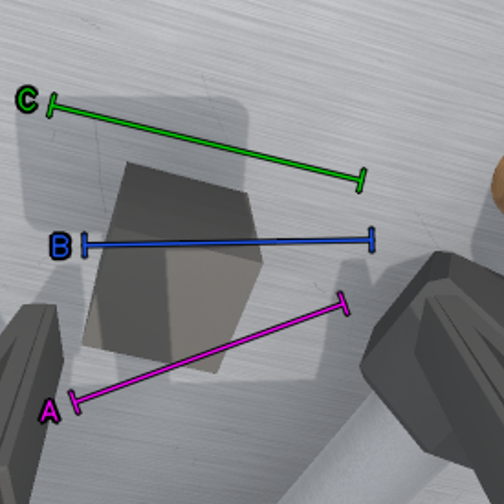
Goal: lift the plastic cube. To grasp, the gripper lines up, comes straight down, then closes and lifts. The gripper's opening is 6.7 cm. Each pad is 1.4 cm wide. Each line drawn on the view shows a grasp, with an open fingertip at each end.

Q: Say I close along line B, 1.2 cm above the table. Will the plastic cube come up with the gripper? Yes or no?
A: Yes
